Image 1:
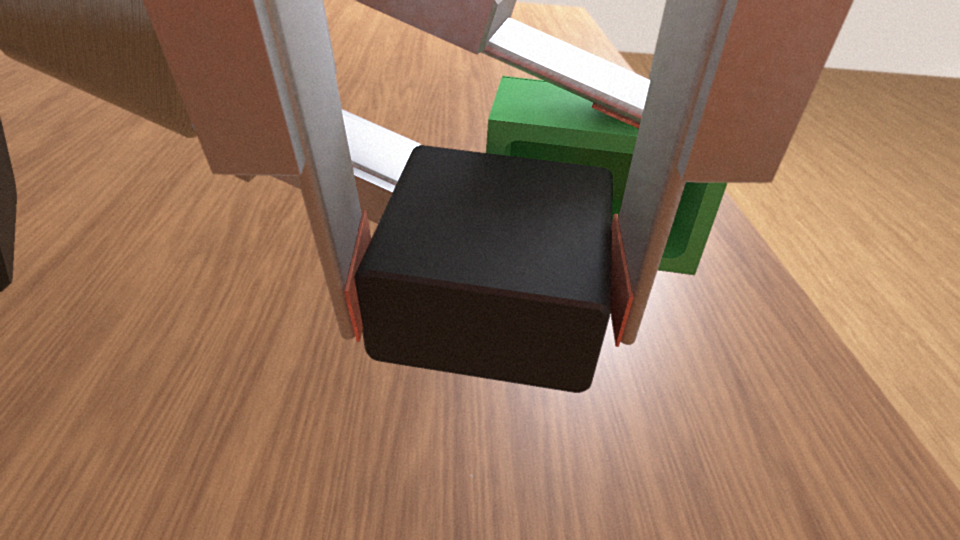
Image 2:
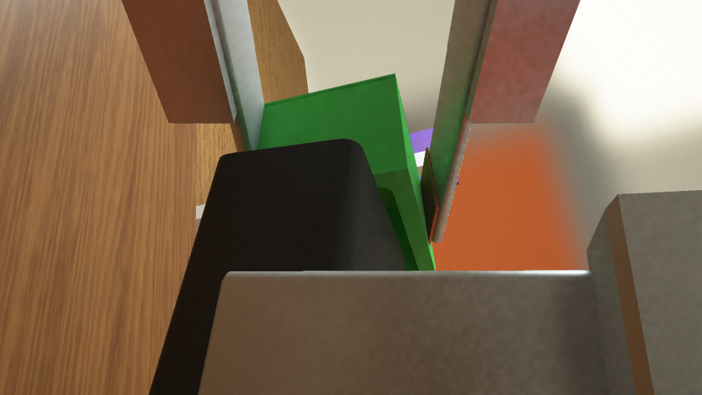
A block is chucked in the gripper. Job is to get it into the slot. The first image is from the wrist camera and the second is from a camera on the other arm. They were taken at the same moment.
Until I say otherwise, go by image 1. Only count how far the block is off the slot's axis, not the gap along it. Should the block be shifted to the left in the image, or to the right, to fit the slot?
It should be shifted to the right.

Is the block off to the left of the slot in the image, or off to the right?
It's off to the left.

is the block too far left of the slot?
yes

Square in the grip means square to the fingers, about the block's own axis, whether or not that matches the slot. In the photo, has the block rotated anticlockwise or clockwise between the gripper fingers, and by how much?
It has rotated 1.8° clockwise between the fingers.

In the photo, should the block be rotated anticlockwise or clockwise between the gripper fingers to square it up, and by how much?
It should be rotated 1.8° anticlockwise between the fingers.

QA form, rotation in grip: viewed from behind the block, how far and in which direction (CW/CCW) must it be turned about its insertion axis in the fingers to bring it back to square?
1.8° CCW

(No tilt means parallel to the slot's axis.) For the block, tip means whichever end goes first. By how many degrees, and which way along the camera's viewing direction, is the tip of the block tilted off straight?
5.7° toward the camera

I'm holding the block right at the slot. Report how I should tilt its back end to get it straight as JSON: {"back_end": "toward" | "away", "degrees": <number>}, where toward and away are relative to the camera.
{"back_end": "toward", "degrees": 5.7}

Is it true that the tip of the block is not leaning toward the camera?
No
